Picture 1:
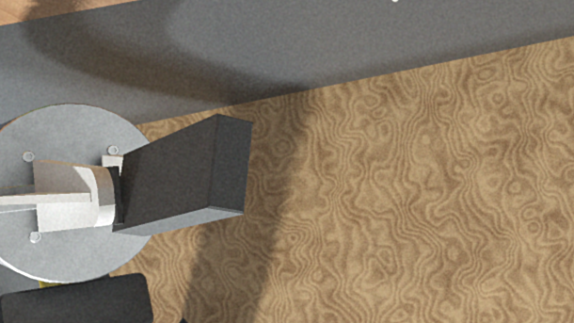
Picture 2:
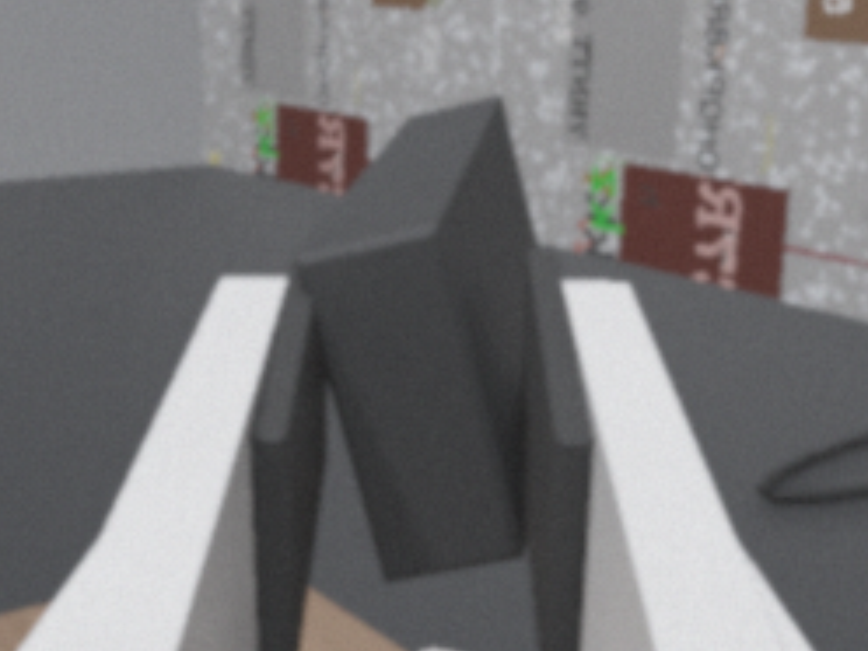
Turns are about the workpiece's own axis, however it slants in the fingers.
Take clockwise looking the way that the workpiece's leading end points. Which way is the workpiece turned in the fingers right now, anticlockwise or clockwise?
Anticlockwise
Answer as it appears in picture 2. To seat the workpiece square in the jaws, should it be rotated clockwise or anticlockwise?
Clockwise
